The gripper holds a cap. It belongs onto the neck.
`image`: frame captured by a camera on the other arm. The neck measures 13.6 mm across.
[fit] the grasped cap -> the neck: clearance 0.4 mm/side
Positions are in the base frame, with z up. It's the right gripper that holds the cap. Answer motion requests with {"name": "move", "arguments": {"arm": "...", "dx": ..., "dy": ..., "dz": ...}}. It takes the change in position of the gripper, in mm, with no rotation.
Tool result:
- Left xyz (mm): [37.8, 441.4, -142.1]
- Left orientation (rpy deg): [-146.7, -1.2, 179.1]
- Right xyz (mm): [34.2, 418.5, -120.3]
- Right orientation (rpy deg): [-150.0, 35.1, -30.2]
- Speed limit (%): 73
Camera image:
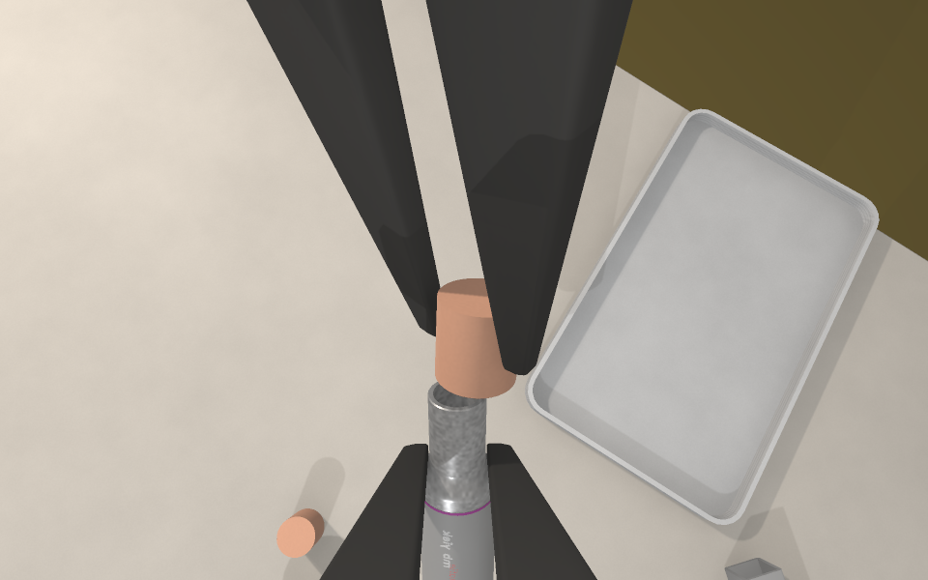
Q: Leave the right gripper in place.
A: {"name": "move", "arguments": {"arm": "right", "dx": 0.0, "dy": 0.0, "dz": 0.0}}
